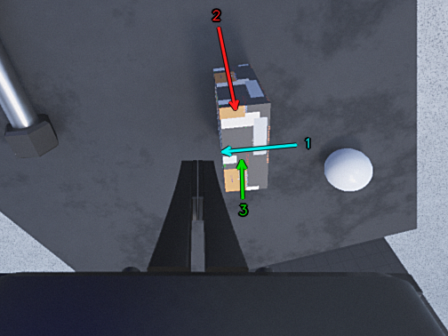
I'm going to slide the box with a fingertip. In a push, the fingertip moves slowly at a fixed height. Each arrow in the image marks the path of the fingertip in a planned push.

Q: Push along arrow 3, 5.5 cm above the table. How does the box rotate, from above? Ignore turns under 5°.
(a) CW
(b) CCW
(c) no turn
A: c
